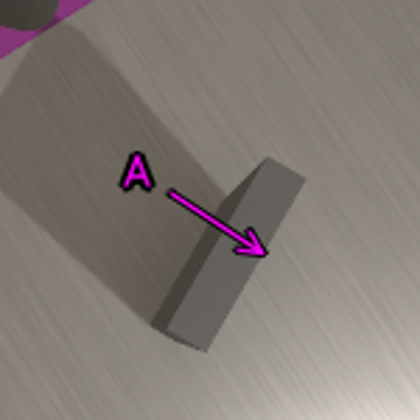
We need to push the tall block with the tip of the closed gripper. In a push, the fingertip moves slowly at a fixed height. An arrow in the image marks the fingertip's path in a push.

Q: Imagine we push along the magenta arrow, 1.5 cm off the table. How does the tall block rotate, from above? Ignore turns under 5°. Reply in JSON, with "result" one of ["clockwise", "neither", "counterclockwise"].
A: {"result": "clockwise"}
